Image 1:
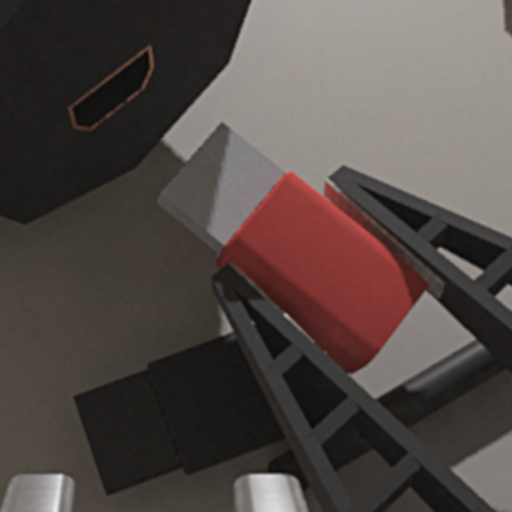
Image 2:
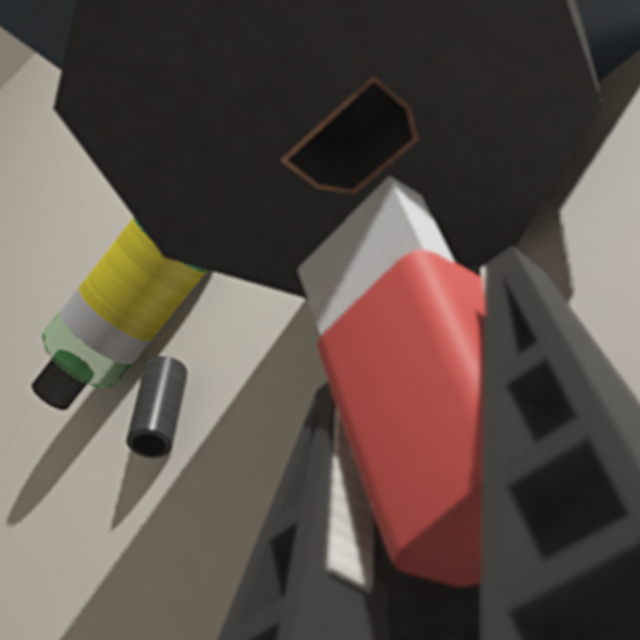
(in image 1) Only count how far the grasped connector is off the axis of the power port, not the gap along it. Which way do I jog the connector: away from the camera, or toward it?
toward

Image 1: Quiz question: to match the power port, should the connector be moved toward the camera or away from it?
Toward it

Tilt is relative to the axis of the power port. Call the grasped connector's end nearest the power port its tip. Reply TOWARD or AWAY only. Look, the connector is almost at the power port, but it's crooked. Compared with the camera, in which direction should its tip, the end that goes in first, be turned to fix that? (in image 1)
AWAY

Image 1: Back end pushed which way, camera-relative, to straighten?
Toward the camera.
